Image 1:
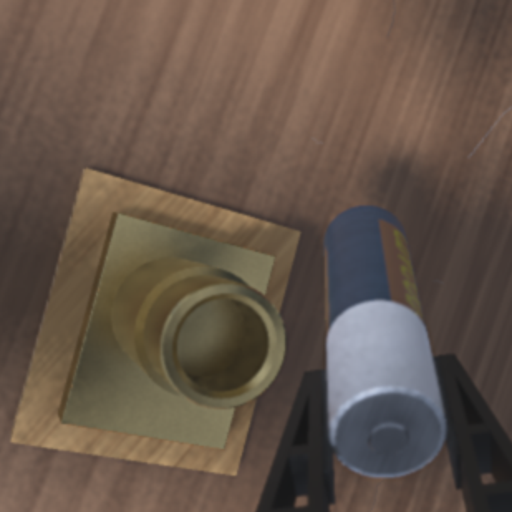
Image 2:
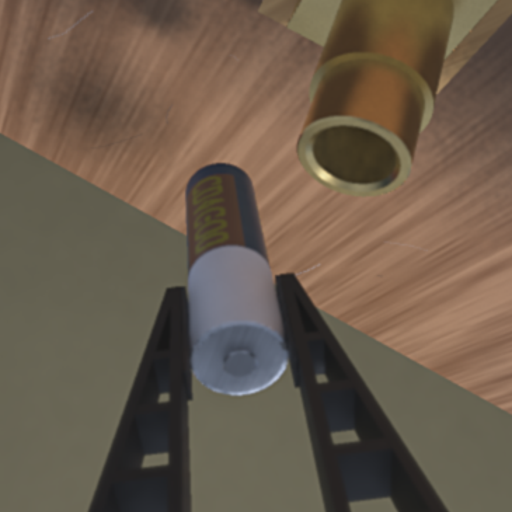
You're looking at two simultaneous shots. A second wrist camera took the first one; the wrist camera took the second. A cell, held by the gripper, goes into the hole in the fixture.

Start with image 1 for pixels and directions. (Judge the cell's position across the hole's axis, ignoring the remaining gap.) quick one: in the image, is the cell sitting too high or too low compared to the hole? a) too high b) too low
a
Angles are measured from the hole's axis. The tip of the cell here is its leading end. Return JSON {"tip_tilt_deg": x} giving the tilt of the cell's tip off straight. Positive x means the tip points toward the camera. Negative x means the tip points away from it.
{"tip_tilt_deg": -12.6}
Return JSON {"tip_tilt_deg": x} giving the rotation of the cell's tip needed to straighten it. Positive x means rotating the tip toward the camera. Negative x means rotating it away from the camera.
{"tip_tilt_deg": 12.6}
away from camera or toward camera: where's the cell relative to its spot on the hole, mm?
away from camera, 23 mm
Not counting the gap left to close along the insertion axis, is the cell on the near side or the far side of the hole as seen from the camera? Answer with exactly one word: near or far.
far
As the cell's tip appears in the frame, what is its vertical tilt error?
Tip tilted up
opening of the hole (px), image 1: [225, 346]
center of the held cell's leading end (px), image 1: [365, 241]
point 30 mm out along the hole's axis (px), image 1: [269, 371]
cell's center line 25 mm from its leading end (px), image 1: [372, 300]
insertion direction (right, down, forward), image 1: [-0.43, -0.08, 0.90]
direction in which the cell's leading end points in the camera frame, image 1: [-0.07, -0.50, 0.86]
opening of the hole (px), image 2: [352, 159]
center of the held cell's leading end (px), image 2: [219, 192]
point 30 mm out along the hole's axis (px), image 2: [321, 261]
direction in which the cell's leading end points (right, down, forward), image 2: [-0.07, -0.50, 0.86]
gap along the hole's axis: 5 mm
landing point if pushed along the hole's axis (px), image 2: [225, 179]
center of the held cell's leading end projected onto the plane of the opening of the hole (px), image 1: [356, 241]
